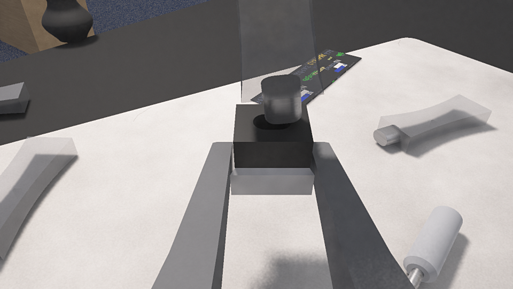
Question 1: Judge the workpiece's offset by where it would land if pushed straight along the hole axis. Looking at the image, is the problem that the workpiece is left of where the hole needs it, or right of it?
It's right of it.

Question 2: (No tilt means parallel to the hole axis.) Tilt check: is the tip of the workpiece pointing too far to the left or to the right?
right

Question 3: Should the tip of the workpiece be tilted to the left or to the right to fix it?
The tip should be tilted to the left.

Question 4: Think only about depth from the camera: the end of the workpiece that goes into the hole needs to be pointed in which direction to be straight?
Away from the camera

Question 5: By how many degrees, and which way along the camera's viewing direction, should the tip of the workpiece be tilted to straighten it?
2° away from the camera

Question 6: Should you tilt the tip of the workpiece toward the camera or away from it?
away

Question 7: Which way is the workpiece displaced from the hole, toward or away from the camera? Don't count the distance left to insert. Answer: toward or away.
away

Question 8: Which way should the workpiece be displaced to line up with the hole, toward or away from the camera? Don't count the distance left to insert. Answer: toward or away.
toward

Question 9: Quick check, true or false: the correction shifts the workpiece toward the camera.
True
